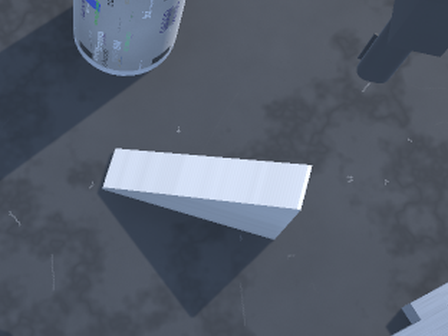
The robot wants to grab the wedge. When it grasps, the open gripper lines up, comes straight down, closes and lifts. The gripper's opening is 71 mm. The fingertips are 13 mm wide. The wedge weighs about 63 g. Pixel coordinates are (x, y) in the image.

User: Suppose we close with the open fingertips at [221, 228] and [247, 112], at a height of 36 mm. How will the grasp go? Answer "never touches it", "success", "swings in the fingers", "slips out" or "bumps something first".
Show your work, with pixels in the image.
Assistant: Way in: clear.
Between the pads: nothing. They close 2 mm short of it.
Answer: never touches it
